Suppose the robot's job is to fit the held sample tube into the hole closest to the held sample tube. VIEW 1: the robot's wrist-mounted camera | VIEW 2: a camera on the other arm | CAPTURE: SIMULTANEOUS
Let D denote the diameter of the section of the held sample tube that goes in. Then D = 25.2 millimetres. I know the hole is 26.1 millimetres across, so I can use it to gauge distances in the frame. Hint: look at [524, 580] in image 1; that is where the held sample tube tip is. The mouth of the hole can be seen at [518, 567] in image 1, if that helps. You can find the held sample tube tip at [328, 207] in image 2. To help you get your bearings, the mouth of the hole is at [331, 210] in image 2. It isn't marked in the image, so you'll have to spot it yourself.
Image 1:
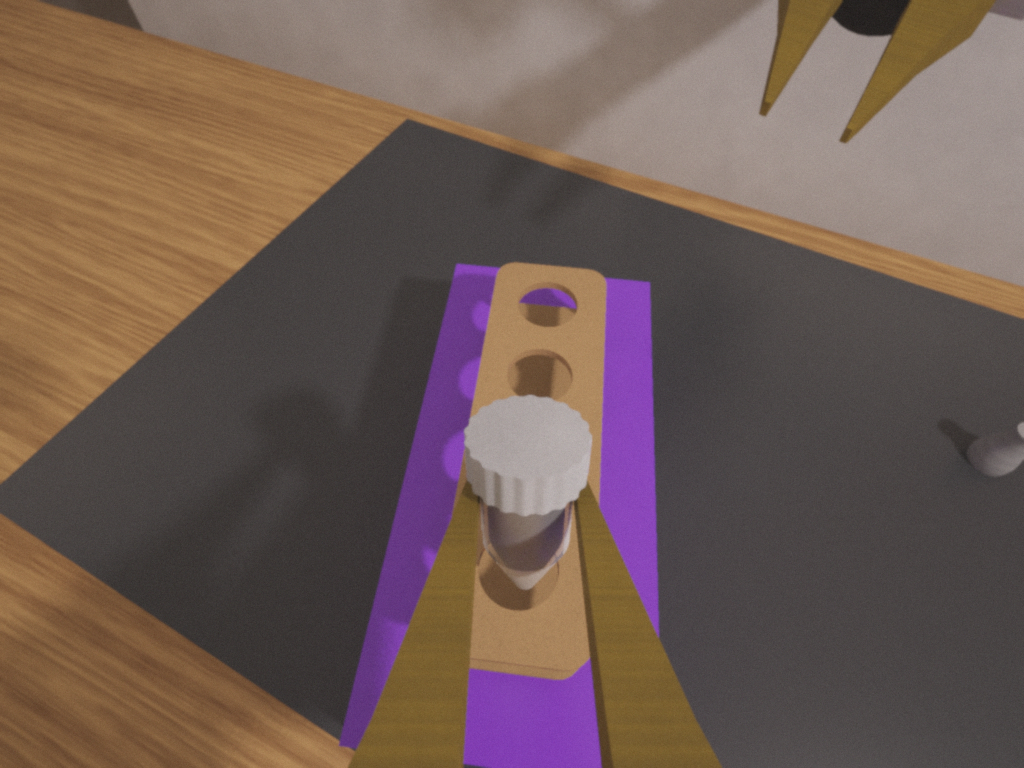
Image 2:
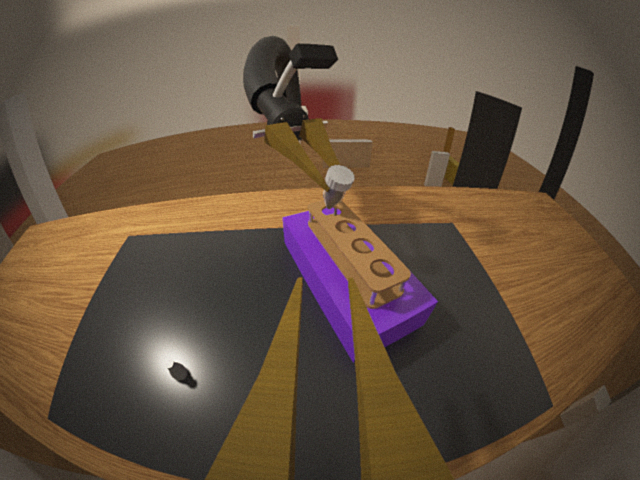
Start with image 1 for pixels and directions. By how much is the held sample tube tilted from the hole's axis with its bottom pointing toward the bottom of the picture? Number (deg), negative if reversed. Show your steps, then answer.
Bottom at [524, 580]
50 mm back along its center line: [527, 465]
If it were straight, that would be at [531, 528]
The difference has a component of 67.6 px toward the top of the picture
At about 3.83 px/mm, that's 67.6 / 3.83 = 17.7 mm
Its top leans asin(17.7 / 50) = 21° that way, so its bottom points toward the bottom of the picture
So: 21
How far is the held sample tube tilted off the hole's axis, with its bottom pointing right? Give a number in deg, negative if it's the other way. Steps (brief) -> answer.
Bottom at [524, 580]
50 mm back along its center line: [527, 465]
If it were straight, that would be at [531, 528]
The difference has a component of 3.0 px left
At about 4.05 px/mm, that's 3.0 / 4.05 = 0.7 mm
Its top leans asin(0.7 / 50) = 1° that way, so its bottom points right
So: 1
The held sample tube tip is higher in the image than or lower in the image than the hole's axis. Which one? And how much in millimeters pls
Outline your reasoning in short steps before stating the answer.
Bottom at [524, 580], hole at [518, 567]
Gap along the axis ≈ 2.2 mm
Pushed straight in, it lands at [524, 582]
Its miss has a component of 14.8 px toward the bottom of the picture
Scale that way ≈ 3.22 px/mm
Offset = 14.8 / 3.22 = 4.6 mm
So: lower, 4.6 mm
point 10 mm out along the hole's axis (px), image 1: [519, 558]
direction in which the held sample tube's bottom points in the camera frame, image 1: [0.00, 0.81, 0.59]
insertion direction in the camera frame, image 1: [-0.02, 0.54, 0.84]
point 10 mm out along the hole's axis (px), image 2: [331, 203]
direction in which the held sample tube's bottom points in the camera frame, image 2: [-0.21, 0.52, 0.83]
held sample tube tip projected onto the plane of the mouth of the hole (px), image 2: [328, 209]
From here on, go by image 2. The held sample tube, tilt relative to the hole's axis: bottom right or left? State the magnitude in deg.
left, 12°
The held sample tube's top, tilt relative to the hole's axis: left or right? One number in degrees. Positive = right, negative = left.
12
